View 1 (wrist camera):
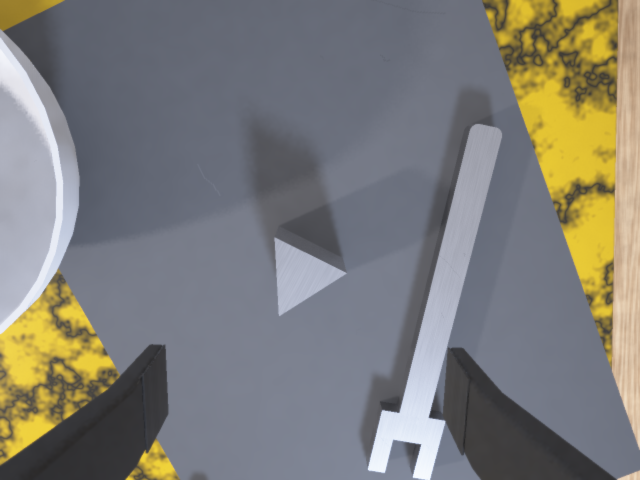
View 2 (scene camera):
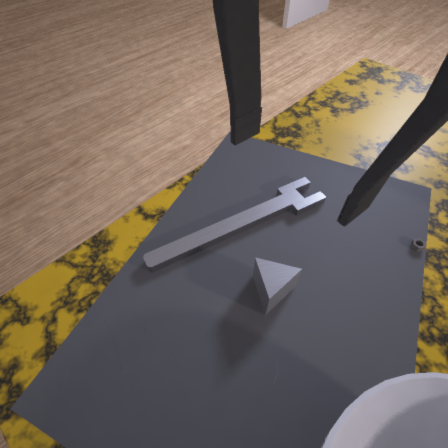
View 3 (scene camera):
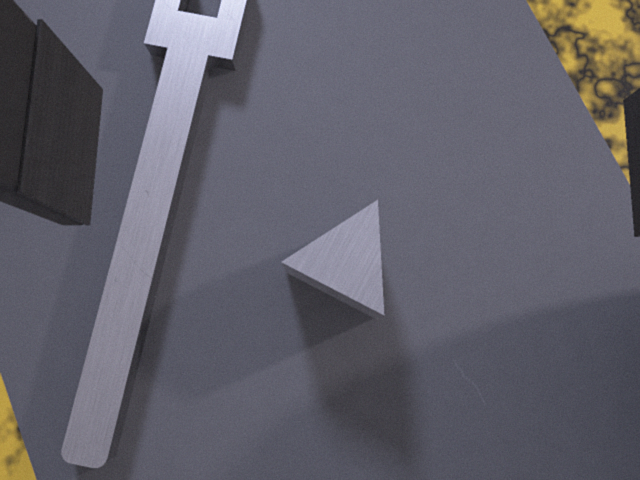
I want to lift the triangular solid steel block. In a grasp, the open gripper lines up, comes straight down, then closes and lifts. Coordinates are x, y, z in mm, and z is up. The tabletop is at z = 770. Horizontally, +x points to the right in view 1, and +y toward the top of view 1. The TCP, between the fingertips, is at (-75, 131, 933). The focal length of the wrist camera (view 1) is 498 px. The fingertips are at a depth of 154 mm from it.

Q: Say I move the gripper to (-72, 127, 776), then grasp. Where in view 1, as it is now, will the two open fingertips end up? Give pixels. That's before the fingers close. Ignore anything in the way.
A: (244, 266) and (383, 268)

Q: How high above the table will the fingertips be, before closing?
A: 6 mm

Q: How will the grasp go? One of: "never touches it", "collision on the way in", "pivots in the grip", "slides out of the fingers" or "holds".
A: holds
